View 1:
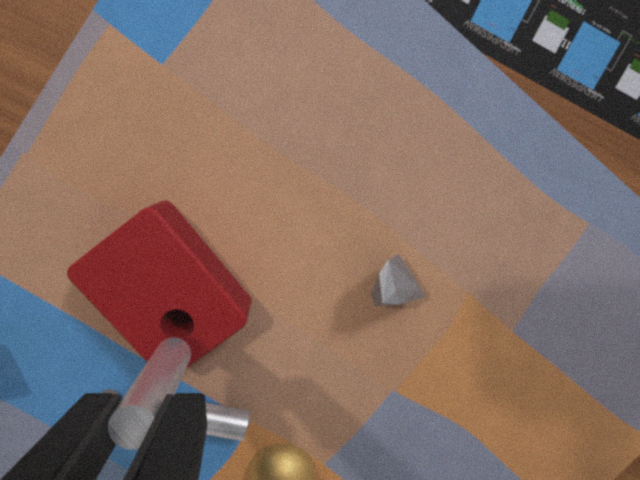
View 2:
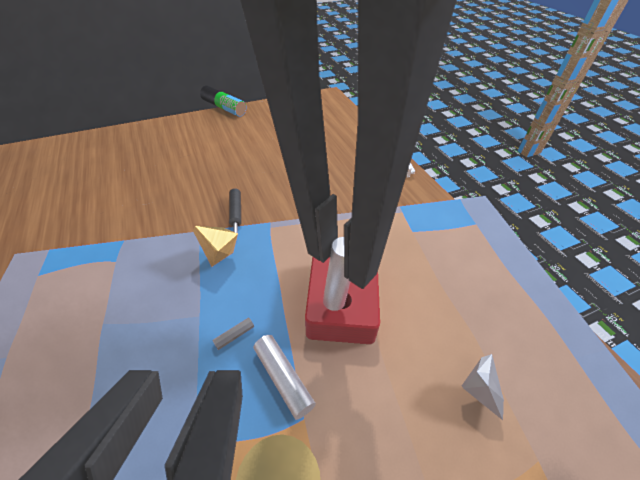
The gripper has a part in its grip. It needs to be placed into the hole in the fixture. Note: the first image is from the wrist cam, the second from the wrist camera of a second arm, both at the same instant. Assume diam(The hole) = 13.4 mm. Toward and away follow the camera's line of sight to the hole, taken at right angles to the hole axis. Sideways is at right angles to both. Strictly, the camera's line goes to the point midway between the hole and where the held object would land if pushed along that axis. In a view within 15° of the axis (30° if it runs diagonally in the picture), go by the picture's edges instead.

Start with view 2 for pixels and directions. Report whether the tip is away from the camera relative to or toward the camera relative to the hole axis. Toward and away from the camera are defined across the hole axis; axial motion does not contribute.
Toward
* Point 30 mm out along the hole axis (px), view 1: (153, 363)
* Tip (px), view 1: (173, 353)
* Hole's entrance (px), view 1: (177, 324)
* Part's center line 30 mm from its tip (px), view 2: (340, 269)
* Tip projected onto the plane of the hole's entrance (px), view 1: (179, 343)
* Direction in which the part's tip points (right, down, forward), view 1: [-0.08, -0.15, 0.99]

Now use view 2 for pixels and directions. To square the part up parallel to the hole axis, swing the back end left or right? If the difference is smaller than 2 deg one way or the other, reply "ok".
Left

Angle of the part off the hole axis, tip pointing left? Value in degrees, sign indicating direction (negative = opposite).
4
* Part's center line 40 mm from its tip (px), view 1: (141, 412)
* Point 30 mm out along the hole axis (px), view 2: (344, 270)
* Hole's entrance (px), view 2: (341, 299)

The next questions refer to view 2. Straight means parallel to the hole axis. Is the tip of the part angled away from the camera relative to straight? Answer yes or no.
no
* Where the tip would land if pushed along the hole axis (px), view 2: (333, 308)
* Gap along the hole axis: 8.6 mm
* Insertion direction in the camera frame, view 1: [-0.04, -0.22, 0.98]
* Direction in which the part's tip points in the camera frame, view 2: [-0.09, 0.69, 0.72]
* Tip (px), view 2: (333, 301)

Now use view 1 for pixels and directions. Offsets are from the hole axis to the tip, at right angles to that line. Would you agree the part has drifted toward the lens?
No

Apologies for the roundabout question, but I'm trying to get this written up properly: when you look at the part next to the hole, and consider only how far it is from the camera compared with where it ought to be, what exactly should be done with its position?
Move it closer to the camera
